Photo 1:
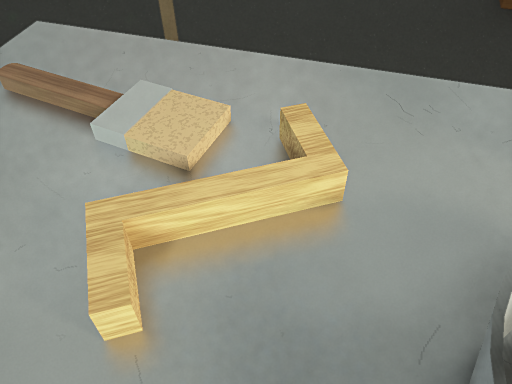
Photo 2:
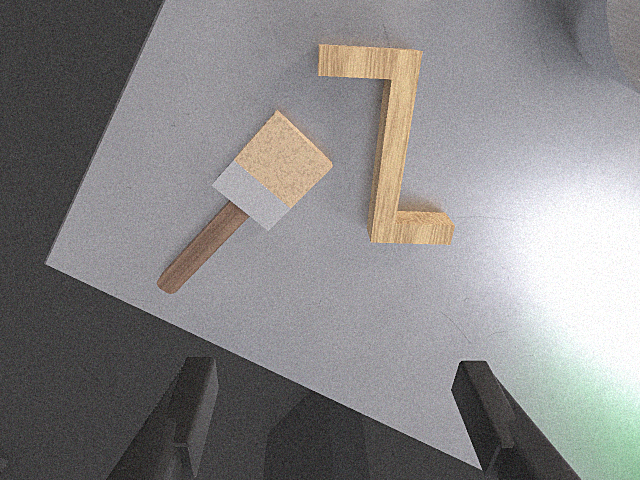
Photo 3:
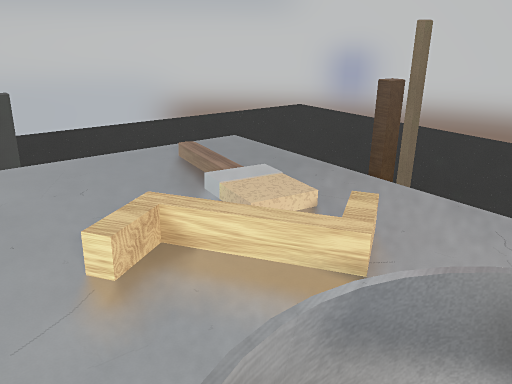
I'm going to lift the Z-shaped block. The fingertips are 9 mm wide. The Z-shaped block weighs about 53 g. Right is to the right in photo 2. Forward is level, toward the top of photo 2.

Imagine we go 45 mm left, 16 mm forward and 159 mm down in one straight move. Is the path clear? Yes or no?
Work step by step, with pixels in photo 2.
Path of the gripper's tip: (337, 374) to (246, 147)
Height above the table: 208 mm to 49 mm
Nothing is in the way.
Answer: Yes
